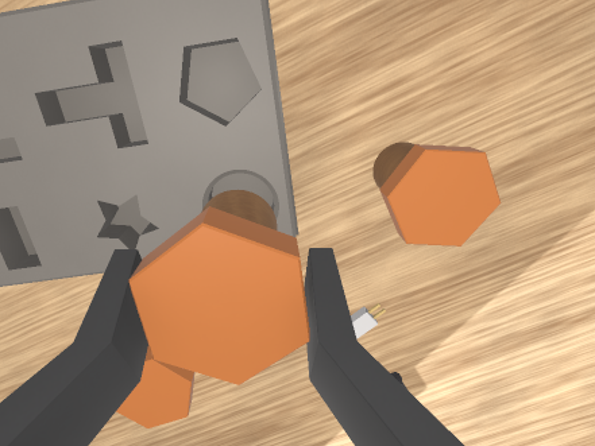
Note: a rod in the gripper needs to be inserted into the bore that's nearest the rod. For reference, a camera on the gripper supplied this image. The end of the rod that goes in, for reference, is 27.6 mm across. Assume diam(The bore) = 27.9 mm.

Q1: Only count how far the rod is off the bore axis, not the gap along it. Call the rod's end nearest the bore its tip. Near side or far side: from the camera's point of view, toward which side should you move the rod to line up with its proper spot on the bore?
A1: Far side
